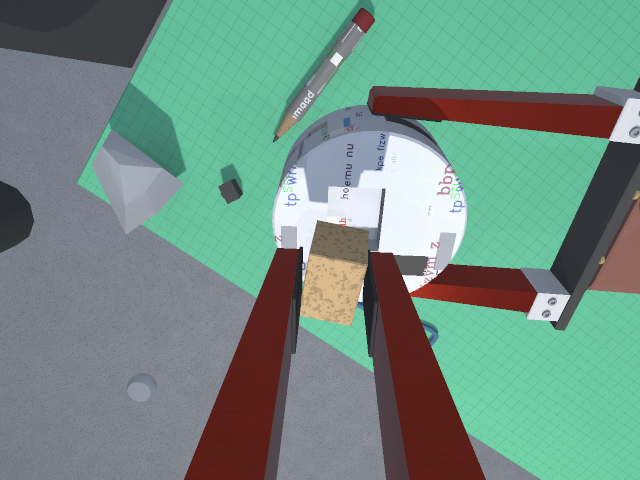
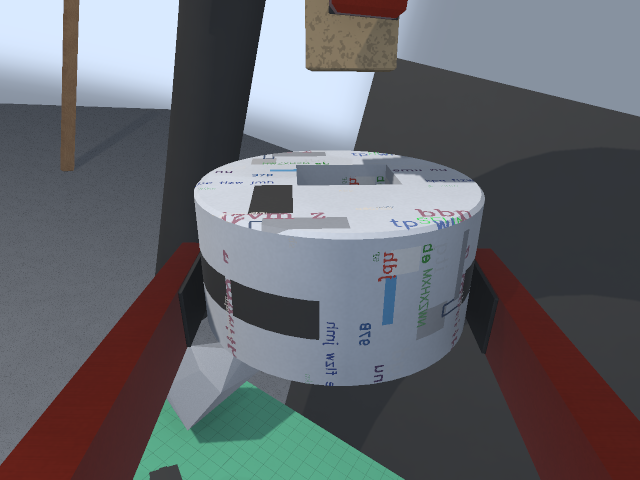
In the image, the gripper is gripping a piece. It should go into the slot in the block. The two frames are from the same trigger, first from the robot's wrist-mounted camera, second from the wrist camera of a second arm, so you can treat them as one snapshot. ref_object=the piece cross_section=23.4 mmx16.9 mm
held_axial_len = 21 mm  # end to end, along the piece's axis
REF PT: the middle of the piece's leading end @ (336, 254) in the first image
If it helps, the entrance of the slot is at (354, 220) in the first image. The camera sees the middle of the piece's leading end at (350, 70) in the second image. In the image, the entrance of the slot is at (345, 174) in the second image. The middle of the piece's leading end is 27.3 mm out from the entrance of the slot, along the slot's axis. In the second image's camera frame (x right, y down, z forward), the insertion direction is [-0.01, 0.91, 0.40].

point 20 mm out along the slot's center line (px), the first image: (356, 247)
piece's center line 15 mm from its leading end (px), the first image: (332, 280)
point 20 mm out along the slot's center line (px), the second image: (347, 101)
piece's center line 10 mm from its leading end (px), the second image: (351, 30)
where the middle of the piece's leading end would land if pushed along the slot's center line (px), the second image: (347, 167)
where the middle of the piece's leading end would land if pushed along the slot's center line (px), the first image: (336, 216)

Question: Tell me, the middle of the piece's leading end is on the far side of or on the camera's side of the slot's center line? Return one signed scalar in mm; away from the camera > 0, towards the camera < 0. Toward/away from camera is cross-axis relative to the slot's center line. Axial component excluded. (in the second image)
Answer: 7.3

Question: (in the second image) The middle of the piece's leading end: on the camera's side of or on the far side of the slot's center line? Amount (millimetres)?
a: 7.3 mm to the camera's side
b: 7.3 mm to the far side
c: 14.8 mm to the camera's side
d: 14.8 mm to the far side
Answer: b

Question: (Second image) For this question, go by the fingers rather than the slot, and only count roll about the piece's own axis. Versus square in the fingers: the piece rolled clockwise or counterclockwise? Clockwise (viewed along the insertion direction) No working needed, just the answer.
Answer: clockwise

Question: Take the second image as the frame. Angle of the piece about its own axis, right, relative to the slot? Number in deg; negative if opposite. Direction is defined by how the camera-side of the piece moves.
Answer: -7.6

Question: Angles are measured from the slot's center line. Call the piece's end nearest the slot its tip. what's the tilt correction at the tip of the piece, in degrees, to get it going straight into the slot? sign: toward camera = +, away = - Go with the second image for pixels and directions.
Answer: -4.7°

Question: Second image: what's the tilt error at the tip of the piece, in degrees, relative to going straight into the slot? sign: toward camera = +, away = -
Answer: +4.7°
